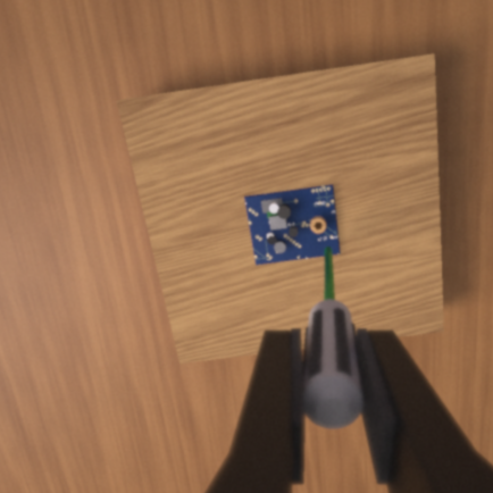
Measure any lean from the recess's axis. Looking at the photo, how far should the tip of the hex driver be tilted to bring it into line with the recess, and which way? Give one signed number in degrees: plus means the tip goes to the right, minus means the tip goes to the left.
-3.7°
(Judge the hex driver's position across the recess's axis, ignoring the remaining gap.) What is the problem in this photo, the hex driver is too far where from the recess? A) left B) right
B
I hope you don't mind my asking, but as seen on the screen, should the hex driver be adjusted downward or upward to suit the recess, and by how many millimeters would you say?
Upward, 9.9 mm
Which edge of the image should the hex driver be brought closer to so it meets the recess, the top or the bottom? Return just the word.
top
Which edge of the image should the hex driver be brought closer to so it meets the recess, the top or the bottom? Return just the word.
top
